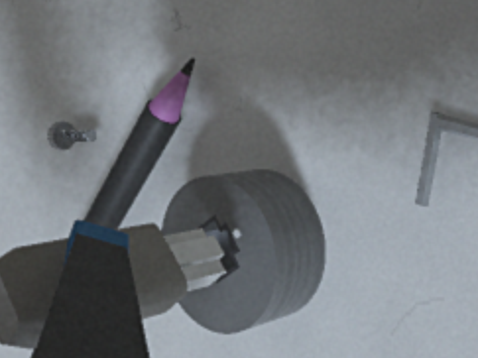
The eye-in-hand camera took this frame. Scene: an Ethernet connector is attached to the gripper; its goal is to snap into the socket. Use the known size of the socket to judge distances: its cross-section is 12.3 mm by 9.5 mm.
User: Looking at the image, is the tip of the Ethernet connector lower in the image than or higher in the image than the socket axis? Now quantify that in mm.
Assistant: lower, 1.3 mm

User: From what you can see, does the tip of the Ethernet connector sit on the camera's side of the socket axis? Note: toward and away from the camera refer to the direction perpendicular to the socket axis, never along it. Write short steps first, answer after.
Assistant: Tip at (206, 256), socket at (215, 249)
Gap along the axis ≈ 9.5 mm
Pushed straight in, it lands at (234, 250)
Its miss has a component of 17.7 px towards the camera
Scale that way ≈ 2.95 px/mm
Offset = 17.7 / 2.95 = 6.0 mm
=> yes
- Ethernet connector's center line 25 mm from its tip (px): (123, 276)
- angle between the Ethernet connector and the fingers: 52 deg
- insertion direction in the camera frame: [0.81, -0.15, 0.57]
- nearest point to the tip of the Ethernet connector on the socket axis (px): (188, 255)
